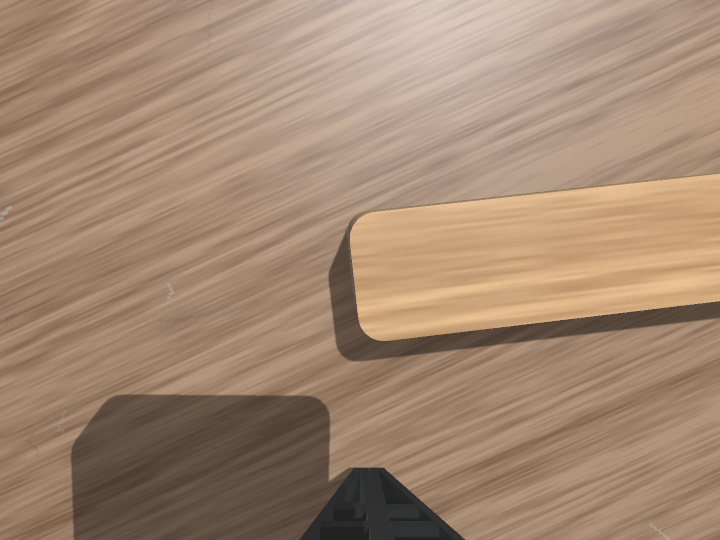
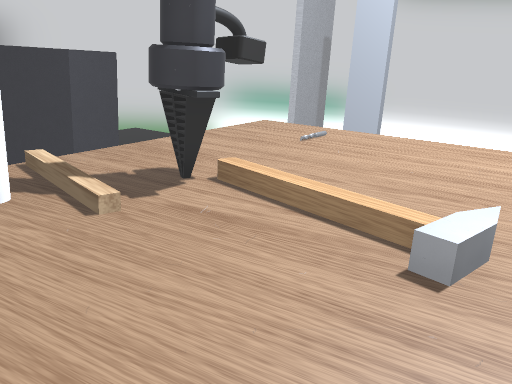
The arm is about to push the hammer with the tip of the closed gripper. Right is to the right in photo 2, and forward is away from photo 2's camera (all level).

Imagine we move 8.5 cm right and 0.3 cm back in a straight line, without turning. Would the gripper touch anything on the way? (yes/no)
yes
